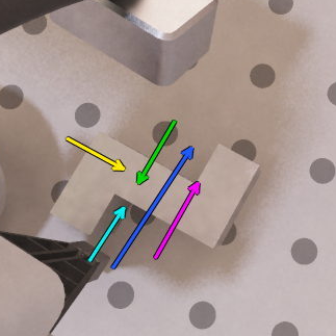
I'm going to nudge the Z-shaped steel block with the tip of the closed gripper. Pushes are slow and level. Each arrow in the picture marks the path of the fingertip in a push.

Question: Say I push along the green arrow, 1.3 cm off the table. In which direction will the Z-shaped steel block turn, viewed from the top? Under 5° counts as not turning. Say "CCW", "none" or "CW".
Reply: CCW
